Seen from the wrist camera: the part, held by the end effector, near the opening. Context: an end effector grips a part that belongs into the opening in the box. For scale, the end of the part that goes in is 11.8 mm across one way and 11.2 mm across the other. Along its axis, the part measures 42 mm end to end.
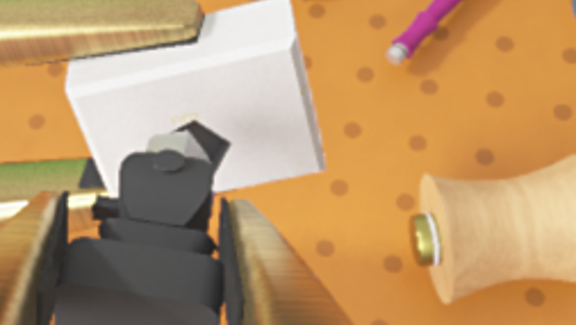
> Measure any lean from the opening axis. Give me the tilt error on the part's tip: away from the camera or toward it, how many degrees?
Toward the camera, 2°
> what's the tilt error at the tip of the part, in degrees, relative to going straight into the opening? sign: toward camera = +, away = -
+2°
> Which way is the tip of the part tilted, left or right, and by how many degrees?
Right, 9 degrees
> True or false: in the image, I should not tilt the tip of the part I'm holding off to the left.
False
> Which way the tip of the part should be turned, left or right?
It should be turned to the left.
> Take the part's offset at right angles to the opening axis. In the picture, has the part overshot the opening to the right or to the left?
It has overshot to the left.
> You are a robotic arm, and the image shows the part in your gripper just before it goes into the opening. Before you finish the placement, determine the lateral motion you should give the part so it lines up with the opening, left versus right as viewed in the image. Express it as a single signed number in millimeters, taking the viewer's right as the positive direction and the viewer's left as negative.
+2.8 mm
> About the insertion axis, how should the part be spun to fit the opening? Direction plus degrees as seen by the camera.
CCW 18°
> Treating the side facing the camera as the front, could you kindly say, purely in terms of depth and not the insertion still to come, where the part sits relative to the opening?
In front of it
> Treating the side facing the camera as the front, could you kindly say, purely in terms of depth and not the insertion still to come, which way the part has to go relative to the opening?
Toward the back
